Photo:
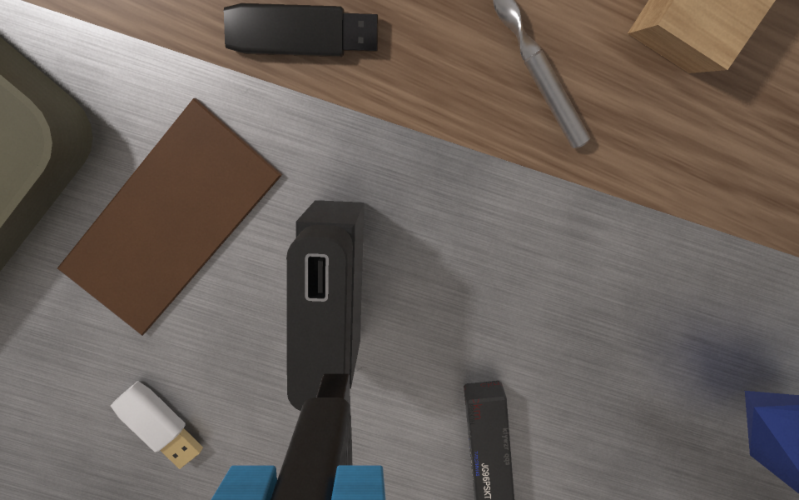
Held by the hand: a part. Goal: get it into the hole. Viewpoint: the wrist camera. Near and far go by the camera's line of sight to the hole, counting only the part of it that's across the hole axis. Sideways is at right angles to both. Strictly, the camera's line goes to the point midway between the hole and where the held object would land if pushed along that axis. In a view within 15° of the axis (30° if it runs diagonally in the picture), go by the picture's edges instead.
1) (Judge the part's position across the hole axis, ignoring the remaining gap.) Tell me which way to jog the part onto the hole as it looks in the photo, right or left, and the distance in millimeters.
Left, 13.6 millimeters
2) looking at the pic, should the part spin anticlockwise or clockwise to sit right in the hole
clockwise
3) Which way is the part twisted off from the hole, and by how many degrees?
Counterclockwise, 3°
